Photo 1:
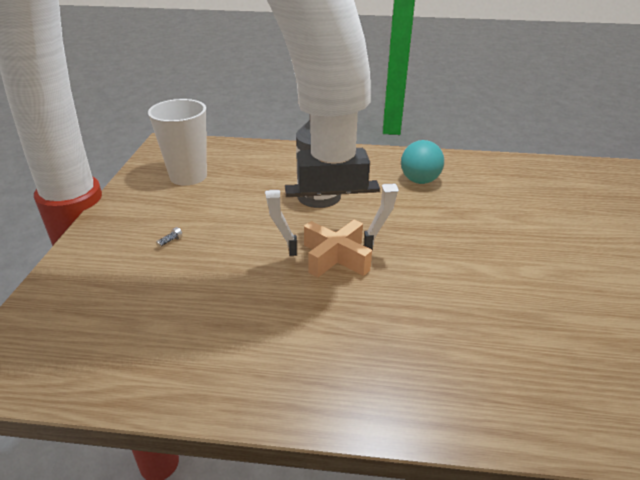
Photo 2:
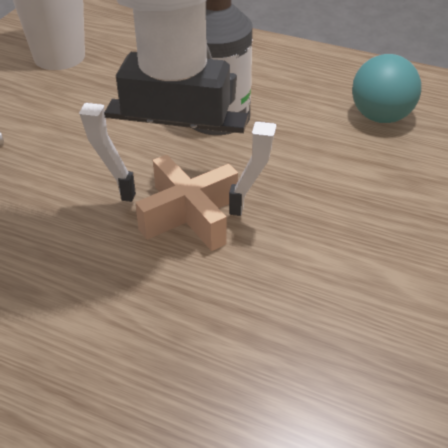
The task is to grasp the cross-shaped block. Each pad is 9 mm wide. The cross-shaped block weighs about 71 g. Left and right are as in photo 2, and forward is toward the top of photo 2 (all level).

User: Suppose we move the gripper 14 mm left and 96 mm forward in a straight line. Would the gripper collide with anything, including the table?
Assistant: Yes.
